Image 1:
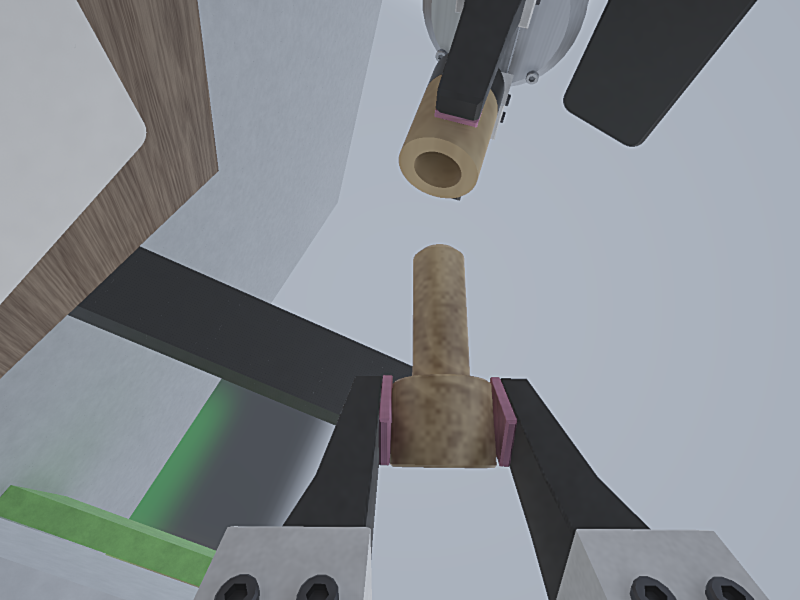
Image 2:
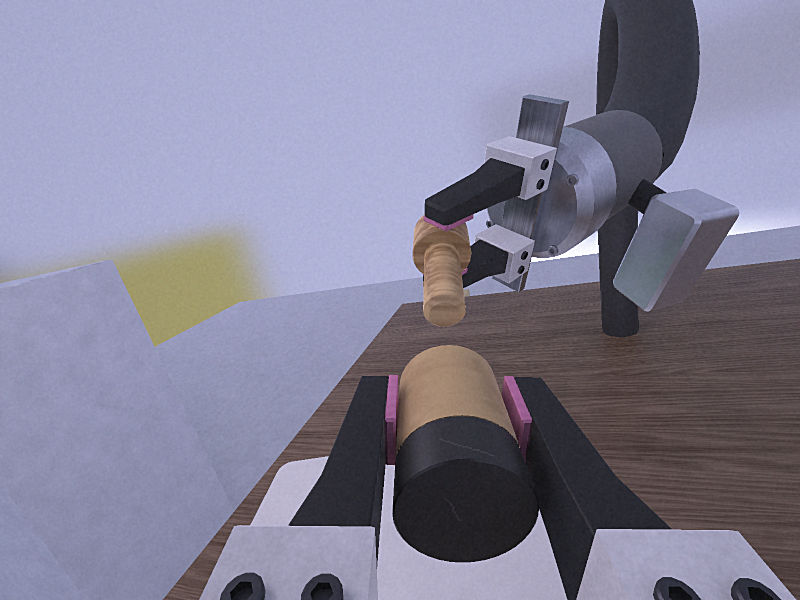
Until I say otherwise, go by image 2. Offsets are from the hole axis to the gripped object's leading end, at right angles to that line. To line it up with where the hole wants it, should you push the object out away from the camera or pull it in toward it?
Push out
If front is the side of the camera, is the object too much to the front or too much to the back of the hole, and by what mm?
Too much to the front, 7.5 mm.
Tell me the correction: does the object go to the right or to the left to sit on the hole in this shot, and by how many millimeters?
To the left, 2.5 millimeters
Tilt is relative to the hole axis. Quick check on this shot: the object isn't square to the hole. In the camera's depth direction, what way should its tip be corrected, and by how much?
Toward the camera, 16°
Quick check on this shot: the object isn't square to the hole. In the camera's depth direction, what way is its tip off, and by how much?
Away from the camera, 16°
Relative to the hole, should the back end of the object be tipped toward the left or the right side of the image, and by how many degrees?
Toward the left side, 5 degrees
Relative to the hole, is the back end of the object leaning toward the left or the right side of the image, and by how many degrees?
Toward the right side, 5 degrees
